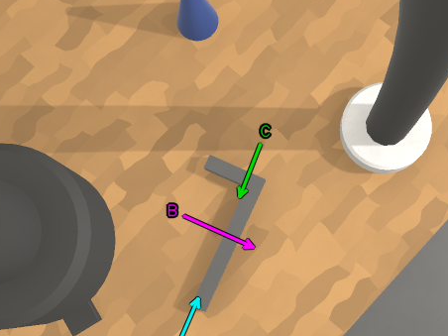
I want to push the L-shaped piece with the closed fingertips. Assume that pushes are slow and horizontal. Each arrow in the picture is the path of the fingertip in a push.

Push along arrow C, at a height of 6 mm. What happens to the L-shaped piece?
It slides along with almost no turn.
